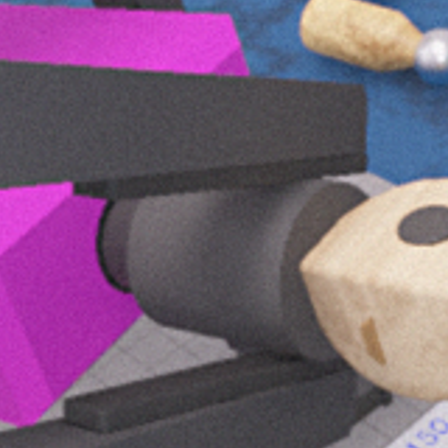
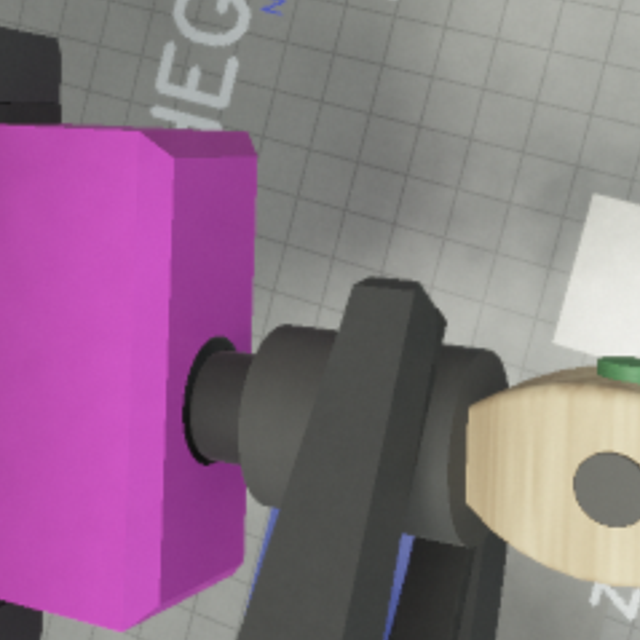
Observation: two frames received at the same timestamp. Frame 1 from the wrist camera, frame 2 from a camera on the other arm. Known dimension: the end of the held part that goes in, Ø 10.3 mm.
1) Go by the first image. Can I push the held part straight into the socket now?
Yes. It's lined up and straight, so guide it straight in.
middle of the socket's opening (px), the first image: x=137, y=234
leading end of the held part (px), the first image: x=136, y=236
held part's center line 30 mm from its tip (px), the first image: x=376, y=277
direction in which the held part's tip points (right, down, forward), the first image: [-0.79, -0.04, 0.62]
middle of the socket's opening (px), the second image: x=213, y=400
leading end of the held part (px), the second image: x=215, y=404
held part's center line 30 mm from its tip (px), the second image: x=538, y=457
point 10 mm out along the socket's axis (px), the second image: x=312, y=416
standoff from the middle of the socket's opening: 0 mm
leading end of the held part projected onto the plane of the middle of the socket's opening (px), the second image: x=213, y=403
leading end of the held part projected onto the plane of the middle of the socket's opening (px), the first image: x=135, y=236
